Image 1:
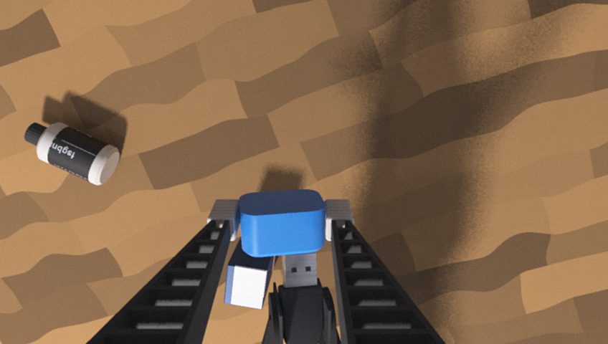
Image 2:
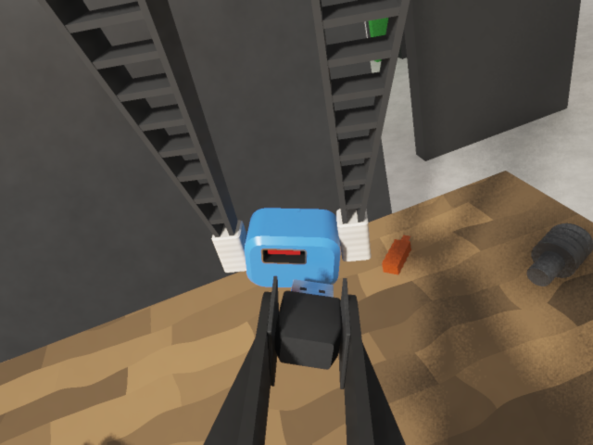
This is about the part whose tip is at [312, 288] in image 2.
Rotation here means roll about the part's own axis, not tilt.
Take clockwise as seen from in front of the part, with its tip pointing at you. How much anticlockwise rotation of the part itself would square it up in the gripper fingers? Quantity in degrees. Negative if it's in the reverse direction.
-6
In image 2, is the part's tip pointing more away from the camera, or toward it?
away
